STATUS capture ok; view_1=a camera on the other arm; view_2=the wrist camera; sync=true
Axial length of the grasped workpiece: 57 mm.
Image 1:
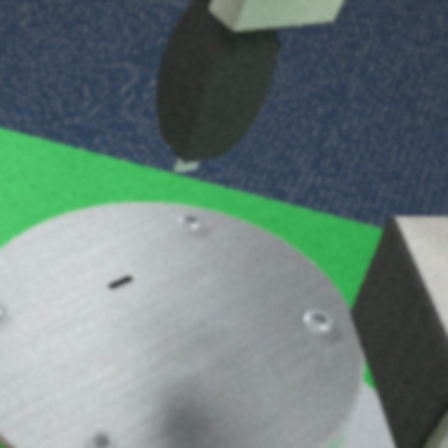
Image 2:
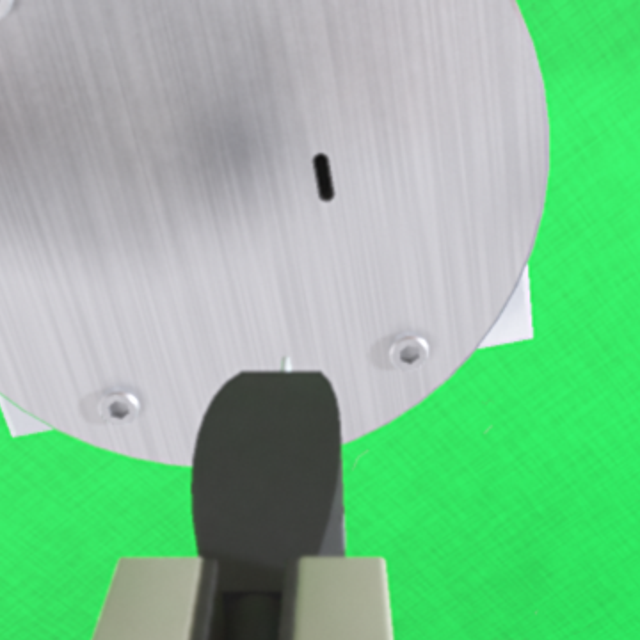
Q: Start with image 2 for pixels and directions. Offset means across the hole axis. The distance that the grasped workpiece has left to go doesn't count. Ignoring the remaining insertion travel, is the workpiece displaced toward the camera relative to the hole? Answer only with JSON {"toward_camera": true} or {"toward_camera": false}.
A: {"toward_camera": false}
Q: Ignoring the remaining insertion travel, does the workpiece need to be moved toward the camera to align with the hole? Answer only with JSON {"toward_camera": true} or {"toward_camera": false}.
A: {"toward_camera": true}
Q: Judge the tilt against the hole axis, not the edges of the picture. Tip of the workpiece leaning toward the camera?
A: Yes
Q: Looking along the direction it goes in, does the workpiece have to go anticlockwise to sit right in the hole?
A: Yes
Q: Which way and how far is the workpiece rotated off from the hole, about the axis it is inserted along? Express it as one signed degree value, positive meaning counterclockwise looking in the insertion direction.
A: -7.2°
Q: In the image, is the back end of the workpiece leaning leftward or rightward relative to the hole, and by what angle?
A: Leftward, 9.1°
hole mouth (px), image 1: [120, 282]
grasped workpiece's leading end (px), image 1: [185, 169]
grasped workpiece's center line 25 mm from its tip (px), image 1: [223, 47]
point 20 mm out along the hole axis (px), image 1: [122, 204]
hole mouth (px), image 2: [323, 177]
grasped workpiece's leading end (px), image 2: [287, 374]
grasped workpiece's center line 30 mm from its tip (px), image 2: [263, 591]
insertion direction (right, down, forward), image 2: [-0.14, -0.58, 0.80]
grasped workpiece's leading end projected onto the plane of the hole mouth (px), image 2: [269, 254]
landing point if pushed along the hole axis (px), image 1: [176, 289]
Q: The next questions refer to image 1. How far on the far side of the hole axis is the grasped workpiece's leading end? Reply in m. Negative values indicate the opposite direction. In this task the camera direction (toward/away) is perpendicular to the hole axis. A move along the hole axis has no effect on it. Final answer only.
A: -0.0011
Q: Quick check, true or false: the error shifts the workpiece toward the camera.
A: True
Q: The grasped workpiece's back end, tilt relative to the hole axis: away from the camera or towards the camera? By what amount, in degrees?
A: towards, 3.4°
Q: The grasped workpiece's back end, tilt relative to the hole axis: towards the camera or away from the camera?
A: towards
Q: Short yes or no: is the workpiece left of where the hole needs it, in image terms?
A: No
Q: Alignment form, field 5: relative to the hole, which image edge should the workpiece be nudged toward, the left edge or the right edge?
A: Left edge
